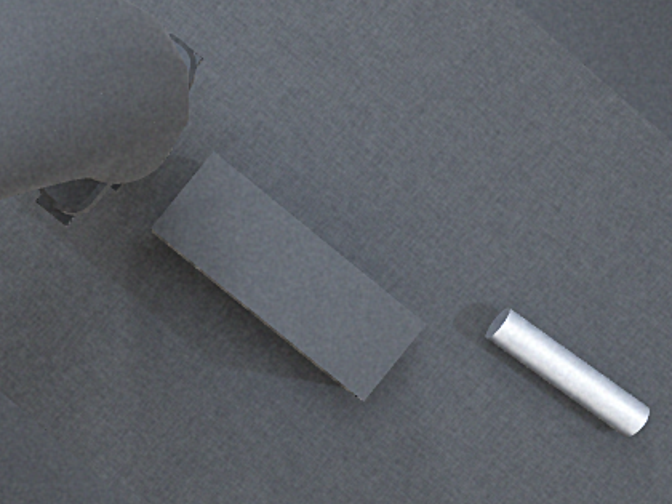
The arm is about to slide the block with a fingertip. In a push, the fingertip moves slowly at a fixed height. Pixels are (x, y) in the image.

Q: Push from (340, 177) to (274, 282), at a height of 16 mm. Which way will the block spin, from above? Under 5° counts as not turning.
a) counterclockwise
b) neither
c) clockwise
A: b
